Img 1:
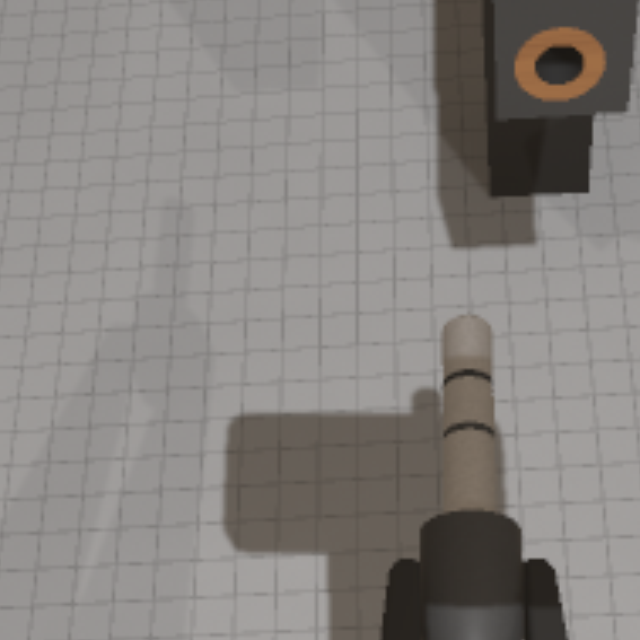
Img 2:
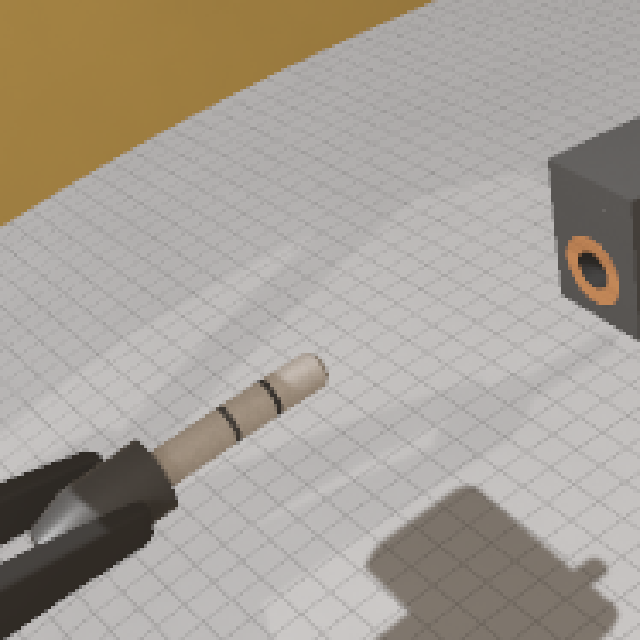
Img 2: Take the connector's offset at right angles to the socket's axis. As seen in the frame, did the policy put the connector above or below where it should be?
Above
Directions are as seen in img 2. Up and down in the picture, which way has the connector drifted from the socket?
Up
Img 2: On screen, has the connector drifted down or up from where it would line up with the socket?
Up
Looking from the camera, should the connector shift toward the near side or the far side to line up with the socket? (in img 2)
Near side
